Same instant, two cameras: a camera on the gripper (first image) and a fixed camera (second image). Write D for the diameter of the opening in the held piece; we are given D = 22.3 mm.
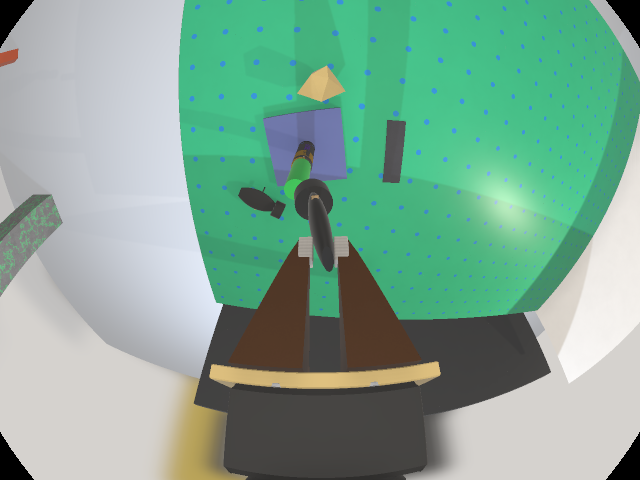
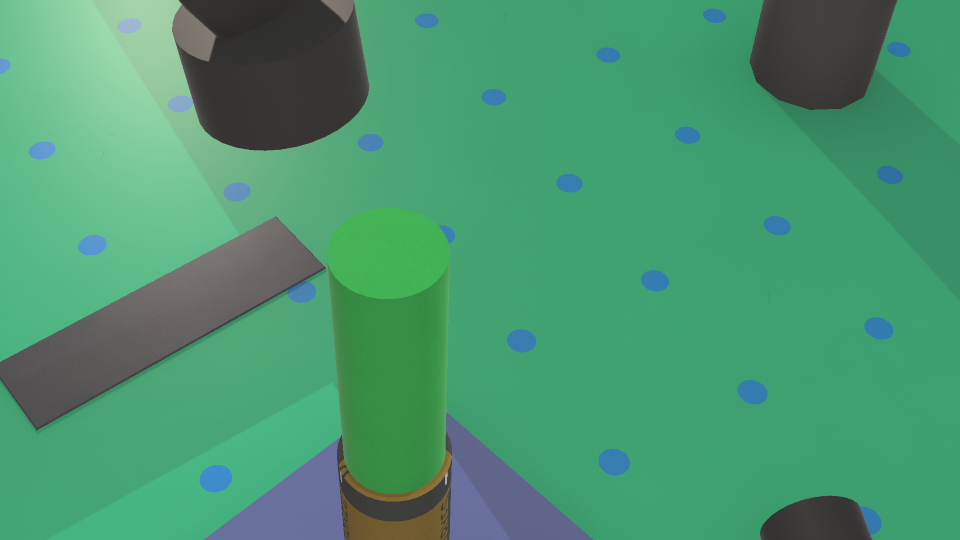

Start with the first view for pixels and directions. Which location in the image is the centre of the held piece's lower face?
(311, 195)
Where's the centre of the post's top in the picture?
(295, 189)
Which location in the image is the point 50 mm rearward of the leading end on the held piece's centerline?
(320, 228)
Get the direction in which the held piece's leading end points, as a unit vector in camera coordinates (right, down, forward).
[-0.13, -0.57, 0.81]
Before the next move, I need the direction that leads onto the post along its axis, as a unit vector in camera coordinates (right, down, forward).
[0.02, -0.61, 0.79]
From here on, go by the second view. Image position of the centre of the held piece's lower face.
(283, 97)
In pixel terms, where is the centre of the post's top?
(388, 252)
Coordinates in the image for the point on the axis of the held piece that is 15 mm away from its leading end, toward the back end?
(264, 18)
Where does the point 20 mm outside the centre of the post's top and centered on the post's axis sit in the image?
(385, 170)
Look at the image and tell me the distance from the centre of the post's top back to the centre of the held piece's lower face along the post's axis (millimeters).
28.4 mm
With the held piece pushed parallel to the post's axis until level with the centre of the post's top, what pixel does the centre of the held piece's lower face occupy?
(296, 217)
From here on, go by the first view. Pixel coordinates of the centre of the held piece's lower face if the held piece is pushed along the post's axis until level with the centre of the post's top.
(313, 181)
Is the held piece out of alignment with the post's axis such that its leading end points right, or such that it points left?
Left
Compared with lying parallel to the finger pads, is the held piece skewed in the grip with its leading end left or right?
Left
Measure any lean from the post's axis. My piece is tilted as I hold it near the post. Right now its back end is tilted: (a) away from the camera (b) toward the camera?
b
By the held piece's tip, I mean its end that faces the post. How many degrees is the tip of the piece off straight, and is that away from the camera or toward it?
4°, away from the camera
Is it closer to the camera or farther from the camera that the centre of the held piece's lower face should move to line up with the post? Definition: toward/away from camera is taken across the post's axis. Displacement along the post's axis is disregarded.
Farther
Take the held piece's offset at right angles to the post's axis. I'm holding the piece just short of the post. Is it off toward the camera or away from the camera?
It's off toward the camera.
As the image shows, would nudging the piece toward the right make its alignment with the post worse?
Yes
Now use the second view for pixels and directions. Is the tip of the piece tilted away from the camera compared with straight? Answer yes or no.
no
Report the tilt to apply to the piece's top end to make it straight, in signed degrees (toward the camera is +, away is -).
+6°
